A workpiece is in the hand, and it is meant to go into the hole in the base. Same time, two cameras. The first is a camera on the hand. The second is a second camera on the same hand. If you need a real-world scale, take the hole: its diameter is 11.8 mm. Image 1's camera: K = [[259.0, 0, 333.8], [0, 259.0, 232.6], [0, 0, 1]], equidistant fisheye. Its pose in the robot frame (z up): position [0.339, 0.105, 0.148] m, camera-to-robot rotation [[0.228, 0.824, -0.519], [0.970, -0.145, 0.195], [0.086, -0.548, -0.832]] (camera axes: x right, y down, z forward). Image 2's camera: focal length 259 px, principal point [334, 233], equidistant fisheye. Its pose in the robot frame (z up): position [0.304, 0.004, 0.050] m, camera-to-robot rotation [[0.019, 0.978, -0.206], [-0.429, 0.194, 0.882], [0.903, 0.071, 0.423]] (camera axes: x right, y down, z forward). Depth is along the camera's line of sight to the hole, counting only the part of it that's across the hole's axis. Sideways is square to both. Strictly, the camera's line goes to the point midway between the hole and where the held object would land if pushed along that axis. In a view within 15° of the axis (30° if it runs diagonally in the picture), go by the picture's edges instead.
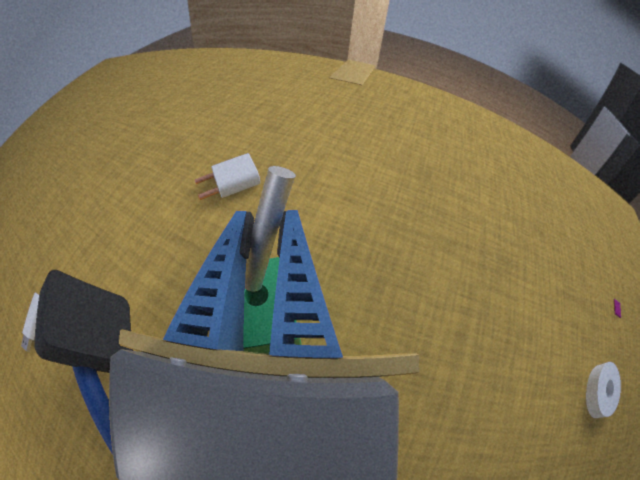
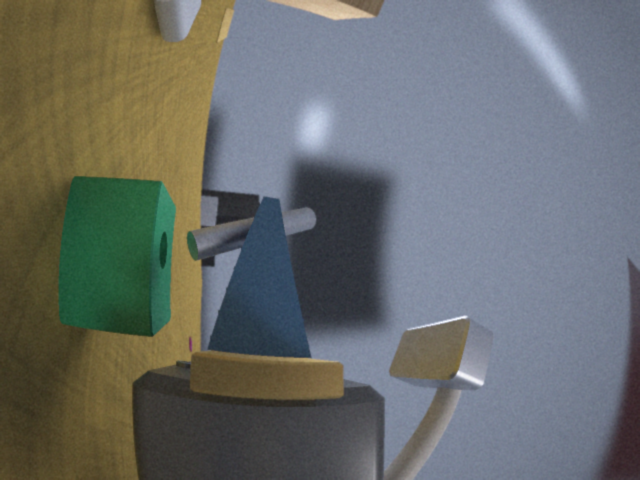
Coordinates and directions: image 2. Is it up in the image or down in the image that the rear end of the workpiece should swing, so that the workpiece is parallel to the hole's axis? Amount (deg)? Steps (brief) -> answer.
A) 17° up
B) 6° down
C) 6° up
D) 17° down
Leading end at [192, 246]
50 mm back along its center line: [301, 219]
If it were straight, that would be at [335, 254]
The difference has a component of 36.2 px up in the image
At about 2.51 px/mm, that's 36.2 / 2.51 = 14.4 mm
Its rear end leans asin(14.4 / 50) = 17° that way, so its leading end points down in the image
So: D

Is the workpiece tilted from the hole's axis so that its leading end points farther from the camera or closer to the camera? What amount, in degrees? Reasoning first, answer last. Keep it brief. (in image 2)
If it were straight, the workpiece would be seen about 84° from end-on
It's seen about 109° from end-on
Its rear end leans 109 - 84 = 25° farther from the camera, so its leading end points closer to the camera
So: closer, 25°

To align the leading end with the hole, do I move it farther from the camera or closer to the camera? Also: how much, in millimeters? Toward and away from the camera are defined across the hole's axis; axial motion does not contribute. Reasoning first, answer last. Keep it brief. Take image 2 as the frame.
Image 2: leading end at [192, 246], hole at [163, 250]
Image 1: leading end at [251, 283], hole at [256, 294]
Let g be the gap along the axis, d the offset away from image 2's camera, and s the offset downward in image 2
s ≈ -2.0 mm
In image 2 it looks 9.3 mm out along the axis: 0.98 g + 0.21 d = 9.3
In image 1 it looks 0.5 mm across the axis (right is positive): 0.97 d - 0.24 s = 0.5
Solving: g = 9.5 mm, d = 0.0 mm
So: 0.0 mm

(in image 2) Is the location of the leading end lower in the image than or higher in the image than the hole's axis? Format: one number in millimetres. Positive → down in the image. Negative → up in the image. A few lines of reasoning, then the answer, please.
Leading end at [192, 246], hole at [163, 250]
Gap along the axis ≈ 9.5 mm
Pushed straight in, it lands at [163, 244]
Its miss has a component of 6.2 px up in the image
Scale that way ≈ 3.19 px/mm
Offset = 6.2 / 3.19 = 1.9 mm
So: -1.9
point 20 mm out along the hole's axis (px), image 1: [247, 278]
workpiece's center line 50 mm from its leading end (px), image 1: [279, 181]
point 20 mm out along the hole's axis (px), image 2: [223, 254]
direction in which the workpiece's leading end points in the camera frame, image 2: [-0.61, 0.20, -0.76]
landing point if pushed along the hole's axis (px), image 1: [255, 290]

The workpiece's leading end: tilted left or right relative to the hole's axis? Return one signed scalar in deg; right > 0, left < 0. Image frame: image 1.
-28

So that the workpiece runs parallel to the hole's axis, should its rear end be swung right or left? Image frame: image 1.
left

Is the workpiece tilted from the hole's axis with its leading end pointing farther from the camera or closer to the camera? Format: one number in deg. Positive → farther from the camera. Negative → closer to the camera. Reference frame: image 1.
-12

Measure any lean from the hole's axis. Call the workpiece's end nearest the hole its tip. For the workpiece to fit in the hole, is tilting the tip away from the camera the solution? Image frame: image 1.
Yes
